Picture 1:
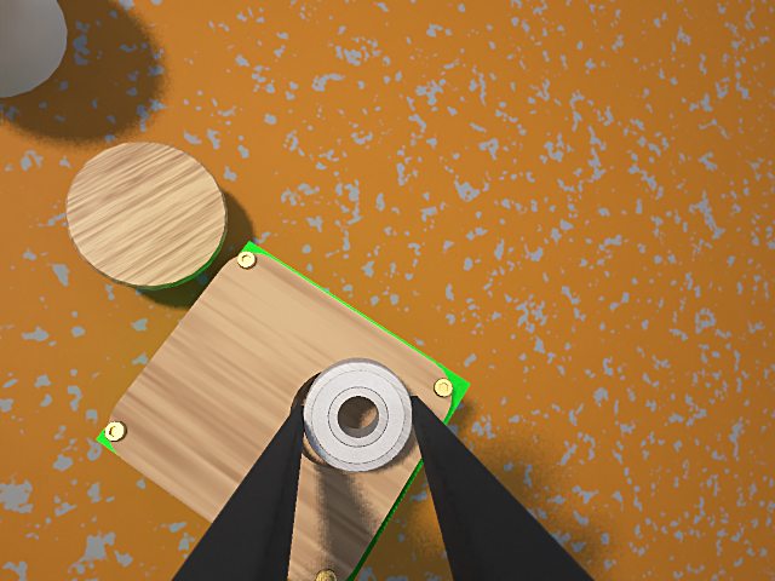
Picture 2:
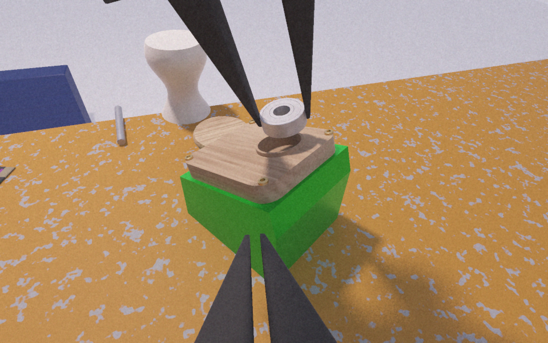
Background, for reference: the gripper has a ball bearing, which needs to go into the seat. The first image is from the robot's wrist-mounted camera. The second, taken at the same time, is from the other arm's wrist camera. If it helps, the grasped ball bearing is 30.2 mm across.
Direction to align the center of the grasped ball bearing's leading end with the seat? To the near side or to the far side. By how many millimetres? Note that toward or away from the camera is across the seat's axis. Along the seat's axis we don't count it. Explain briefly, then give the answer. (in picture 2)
Leading end at [284, 123], seat at [279, 141]
Gap along the axis ≈ 11.7 mm
Pushed straight in, it lands at [287, 139]
Its miss has a component of 0.4 px to the far side
Scale that way ≈ 0.59 px/mm
Offset = 0.4 / 0.59 = 0.7 mm
Final answer: near side, 0.7 mm
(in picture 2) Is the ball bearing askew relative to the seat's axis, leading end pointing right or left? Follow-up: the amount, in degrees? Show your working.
Leading end at [284, 123]
10 mm back along its center line: [281, 111]
If it were straight, that would be at [281, 109]
The difference has a component of 0.3 px left
At about 1.54 px/mm, that's 0.3 / 1.54 = 0.2 mm
Its rear end leans asin(0.2 / 10) = 1° that way, so its leading end points right
Final answer: right, 1°
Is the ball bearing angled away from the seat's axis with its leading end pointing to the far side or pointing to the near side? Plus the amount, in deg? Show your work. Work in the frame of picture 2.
Leading end at [284, 123]
10 mm back along its center line: [281, 111]
If it were straight, that would be at [281, 109]
The difference has a component of 1.2 px to the near side
At about 0.49 px/mm, that's 1.2 / 0.49 = 2.4 mm
Its rear end leans asin(2.4 / 10) = 14° that way, so its leading end points to the far side
Final answer: far side, 14°
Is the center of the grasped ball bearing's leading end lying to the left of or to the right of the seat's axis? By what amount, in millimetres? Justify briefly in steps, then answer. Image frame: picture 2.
Leading end at [284, 123], seat at [279, 141]
Gap along the axis ≈ 11.7 mm
Pushed straight in, it lands at [287, 139]
Its miss has a component of 8.8 px right
Scale that way ≈ 1.46 px/mm
Offset = 8.8 / 1.46 = 6.0 mm
Final answer: right, 6.0 mm
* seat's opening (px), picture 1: [338, 417]
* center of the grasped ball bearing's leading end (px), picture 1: [357, 409]
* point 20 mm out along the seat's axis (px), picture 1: [336, 415]
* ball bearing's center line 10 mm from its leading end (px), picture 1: [358, 416]
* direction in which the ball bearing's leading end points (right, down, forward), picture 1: [-0.08, 0.02, 1.00]
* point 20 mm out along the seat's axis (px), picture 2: [273, 114]
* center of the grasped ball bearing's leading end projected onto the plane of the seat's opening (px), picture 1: [357, 410]
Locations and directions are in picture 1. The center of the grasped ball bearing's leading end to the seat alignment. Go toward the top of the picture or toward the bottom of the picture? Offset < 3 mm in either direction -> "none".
none
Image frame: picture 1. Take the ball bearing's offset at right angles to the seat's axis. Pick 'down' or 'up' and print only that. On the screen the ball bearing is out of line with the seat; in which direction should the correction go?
down
